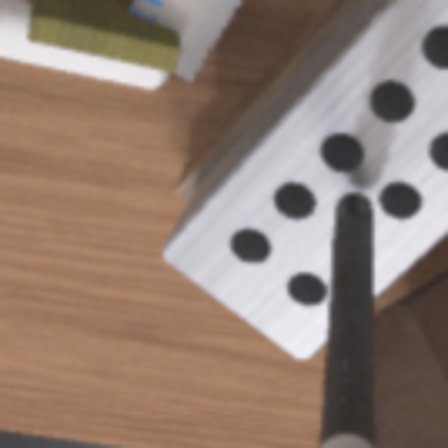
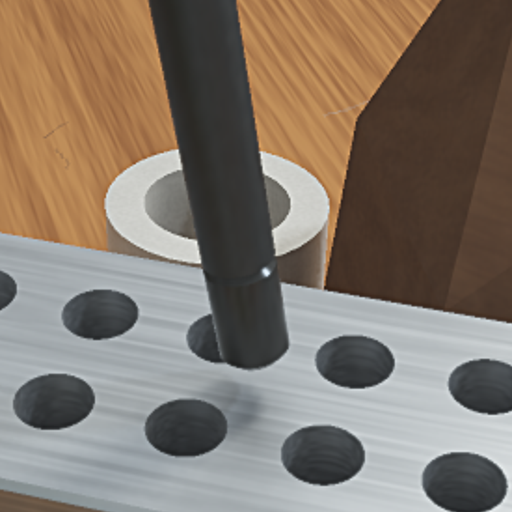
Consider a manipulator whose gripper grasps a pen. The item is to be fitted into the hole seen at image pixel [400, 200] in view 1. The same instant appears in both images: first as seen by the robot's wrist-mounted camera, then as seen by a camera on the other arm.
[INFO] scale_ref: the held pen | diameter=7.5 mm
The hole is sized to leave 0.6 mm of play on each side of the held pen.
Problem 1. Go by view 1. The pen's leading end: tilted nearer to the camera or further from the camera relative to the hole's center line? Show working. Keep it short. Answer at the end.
If it were straight, the pen would be seen about 31° from end-on
It's seen about 24° from end-on
Its rear end leans 31 - 24 = 7° nearer to the camera, so its leading end points further from the camera
=> Further

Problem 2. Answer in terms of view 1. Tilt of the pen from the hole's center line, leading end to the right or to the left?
Left

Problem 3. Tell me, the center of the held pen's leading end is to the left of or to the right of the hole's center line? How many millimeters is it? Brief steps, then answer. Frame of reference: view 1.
Leading end at (354, 207), hole at (400, 200)
Gap along the axis ≈ 4.2 mm
Pushed straight in, it lands at (357, 197)
Its miss has a component of 42.4 px to the left
Scale that way ≈ 5.16 px/mm
Offset = 42.4 / 5.16 = 8.2 mm
=> Left, 8.2 mm
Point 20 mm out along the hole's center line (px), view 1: (386, 254)
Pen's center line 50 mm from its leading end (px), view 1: (350, 339)
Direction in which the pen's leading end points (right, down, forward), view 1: [-0.02, -0.46, 0.89]
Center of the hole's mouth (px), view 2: (225, 337)
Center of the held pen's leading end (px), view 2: (255, 354)
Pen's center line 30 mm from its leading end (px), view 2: (206, 80)
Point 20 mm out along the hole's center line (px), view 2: (222, 181)
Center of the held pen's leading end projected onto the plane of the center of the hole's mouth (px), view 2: (255, 384)
